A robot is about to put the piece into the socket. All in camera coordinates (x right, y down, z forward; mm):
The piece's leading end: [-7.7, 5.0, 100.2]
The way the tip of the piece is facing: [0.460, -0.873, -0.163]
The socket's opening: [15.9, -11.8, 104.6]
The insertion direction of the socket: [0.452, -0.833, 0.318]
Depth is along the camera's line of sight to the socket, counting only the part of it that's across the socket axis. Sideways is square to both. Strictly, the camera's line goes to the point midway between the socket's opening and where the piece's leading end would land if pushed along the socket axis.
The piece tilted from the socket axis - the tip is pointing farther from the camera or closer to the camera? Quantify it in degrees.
27.9 deg closer
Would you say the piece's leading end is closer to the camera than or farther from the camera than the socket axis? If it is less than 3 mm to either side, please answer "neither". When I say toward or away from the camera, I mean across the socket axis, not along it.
farther
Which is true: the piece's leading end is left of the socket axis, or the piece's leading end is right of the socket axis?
left
